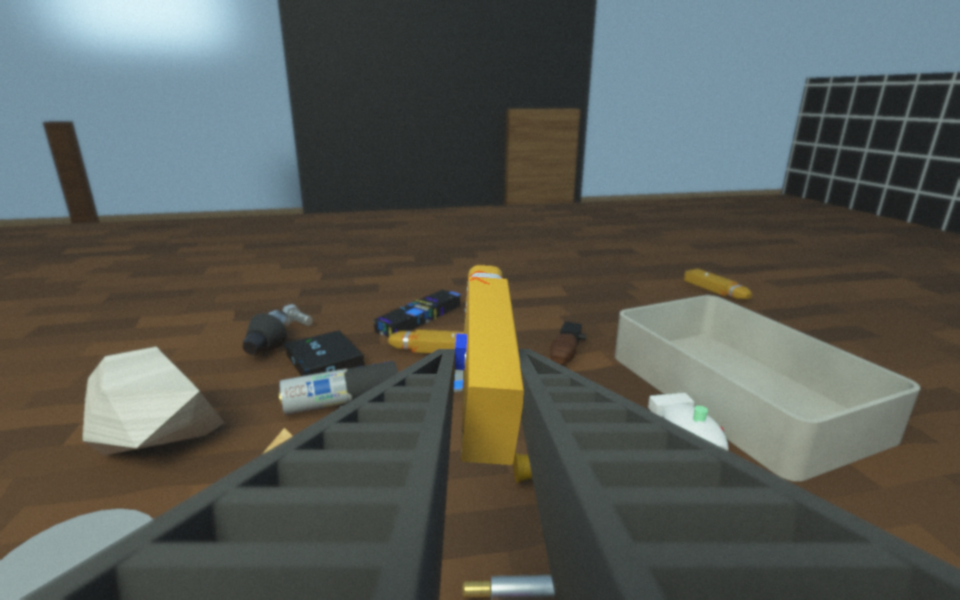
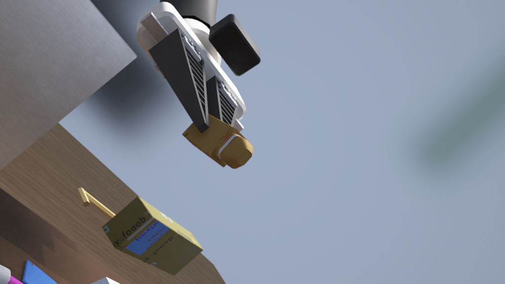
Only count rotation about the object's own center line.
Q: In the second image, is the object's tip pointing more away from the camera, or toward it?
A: toward

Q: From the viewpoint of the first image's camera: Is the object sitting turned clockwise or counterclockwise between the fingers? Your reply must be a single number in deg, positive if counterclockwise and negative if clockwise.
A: -5

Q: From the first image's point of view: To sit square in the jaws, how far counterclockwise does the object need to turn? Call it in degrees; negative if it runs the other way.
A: 5

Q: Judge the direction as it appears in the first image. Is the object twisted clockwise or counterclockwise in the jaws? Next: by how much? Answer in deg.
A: clockwise, 5°
